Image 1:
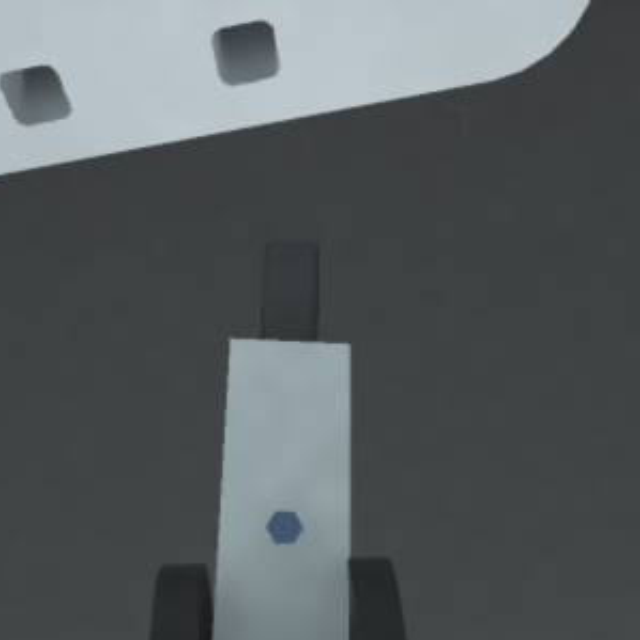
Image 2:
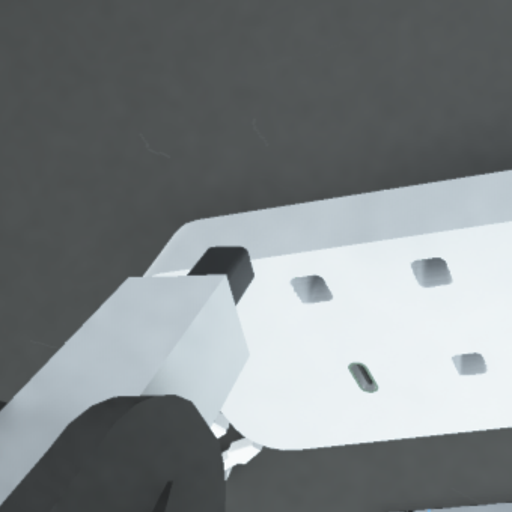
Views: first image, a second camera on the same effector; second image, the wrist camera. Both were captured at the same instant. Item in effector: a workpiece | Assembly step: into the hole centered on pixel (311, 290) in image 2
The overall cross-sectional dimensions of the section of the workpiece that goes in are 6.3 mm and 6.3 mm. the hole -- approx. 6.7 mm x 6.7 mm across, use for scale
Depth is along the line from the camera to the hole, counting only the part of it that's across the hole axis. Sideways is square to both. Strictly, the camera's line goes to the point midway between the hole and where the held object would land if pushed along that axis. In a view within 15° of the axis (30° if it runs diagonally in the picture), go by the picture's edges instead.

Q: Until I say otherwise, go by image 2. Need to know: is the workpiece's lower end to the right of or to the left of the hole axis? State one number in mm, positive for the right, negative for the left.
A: -13.2
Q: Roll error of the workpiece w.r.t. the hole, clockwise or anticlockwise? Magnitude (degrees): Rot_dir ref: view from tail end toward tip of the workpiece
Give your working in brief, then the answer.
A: Across its tip, its midline runs from [210, 263] to [252, 262]
Matched to the hole, that would run from [212, 267] to [250, 259]
So it's rolled about 12° clockwise
Answer: 12° clockwise
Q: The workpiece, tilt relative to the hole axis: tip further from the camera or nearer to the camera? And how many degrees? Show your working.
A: If it were straight, the workpiece would be seen about 46° from end-on
It's seen about 35° from end-on
Its tail end leans 46 - 35 = 11° nearer to the camera, so its tip points further from the camera
Answer: 11° further
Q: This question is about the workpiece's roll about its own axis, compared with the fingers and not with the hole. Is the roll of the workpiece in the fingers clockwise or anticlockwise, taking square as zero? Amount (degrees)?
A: 3° clockwise
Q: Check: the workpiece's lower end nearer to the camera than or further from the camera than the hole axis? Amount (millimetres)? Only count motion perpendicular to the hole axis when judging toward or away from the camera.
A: 11.4 mm nearer
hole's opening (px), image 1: [246, 54]
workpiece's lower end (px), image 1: [291, 256]
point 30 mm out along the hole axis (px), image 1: [259, 250]
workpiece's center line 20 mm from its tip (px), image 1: [286, 410]
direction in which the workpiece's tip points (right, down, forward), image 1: [0.04, -0.93, 0.37]
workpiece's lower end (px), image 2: [231, 263]
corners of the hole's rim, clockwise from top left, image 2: [287, 279], [320, 274], [335, 300], [303, 305]
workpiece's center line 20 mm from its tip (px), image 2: [178, 336]
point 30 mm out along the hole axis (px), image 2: [255, 418]
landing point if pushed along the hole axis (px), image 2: [260, 216]
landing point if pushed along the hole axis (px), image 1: [284, 183]
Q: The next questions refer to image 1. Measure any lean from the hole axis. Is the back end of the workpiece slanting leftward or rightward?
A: It slants leftward.
